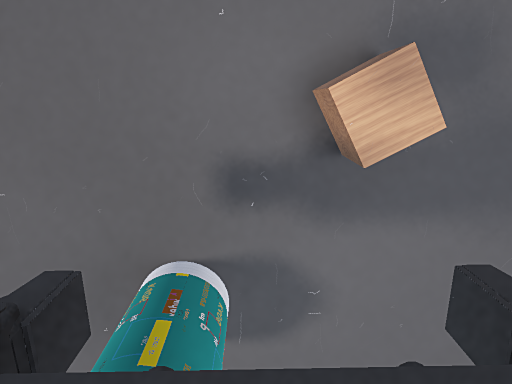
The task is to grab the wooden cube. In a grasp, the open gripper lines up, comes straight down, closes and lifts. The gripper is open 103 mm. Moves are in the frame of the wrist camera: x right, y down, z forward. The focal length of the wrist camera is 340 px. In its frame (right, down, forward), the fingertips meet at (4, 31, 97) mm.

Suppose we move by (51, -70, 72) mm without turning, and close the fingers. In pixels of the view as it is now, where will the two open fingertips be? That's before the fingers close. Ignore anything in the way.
(262, 114) and (468, 112)

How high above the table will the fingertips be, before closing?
26 mm

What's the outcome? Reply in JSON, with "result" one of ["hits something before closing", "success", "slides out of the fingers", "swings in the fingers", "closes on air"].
{"result": "success"}

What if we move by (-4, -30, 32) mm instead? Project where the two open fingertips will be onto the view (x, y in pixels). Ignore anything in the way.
(118, 195) and (391, 192)

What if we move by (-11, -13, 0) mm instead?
(50, 257) and (412, 252)
